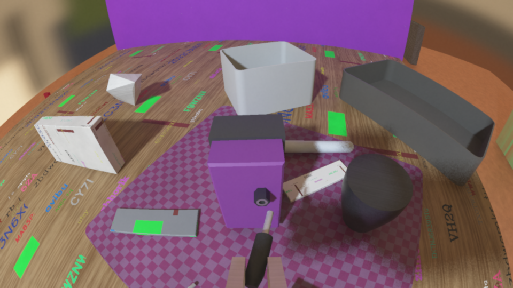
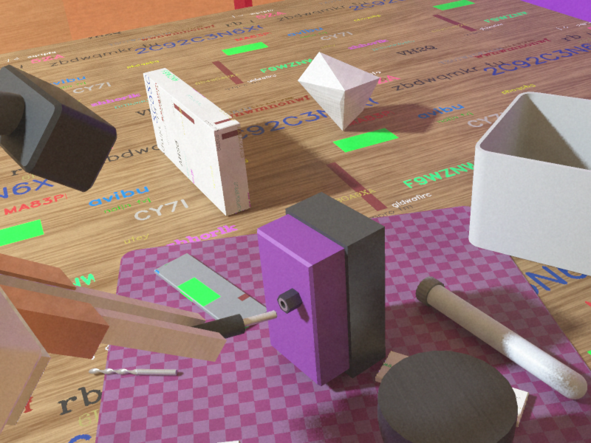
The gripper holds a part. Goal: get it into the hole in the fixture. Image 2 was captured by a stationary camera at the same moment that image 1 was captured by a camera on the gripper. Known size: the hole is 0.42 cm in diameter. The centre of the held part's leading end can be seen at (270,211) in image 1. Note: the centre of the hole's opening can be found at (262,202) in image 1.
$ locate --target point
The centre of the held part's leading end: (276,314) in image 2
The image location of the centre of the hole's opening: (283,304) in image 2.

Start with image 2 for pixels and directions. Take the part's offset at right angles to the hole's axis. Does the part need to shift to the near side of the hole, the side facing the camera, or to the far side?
far
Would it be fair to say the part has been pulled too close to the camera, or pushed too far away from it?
pulled
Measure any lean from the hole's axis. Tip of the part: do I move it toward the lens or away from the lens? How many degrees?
Away from the lens, 6°
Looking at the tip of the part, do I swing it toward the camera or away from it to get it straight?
Away
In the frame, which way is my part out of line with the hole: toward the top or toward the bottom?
bottom
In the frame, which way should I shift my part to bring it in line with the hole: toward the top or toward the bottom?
top
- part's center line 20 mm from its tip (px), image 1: (263,240)
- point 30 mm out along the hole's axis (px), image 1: (262,246)
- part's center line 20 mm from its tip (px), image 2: (237,324)
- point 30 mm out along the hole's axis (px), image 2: (232,332)
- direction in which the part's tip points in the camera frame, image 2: [0.91, -0.20, 0.37]
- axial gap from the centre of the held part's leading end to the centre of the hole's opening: 7.9 mm
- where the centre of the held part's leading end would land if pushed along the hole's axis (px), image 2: (289,306)
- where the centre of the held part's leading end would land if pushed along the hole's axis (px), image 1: (270,200)
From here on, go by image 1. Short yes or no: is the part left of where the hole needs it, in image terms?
No
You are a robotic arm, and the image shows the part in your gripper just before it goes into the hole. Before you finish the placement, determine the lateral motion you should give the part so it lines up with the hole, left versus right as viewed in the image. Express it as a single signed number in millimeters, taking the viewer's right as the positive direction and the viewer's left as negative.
-5.1 mm
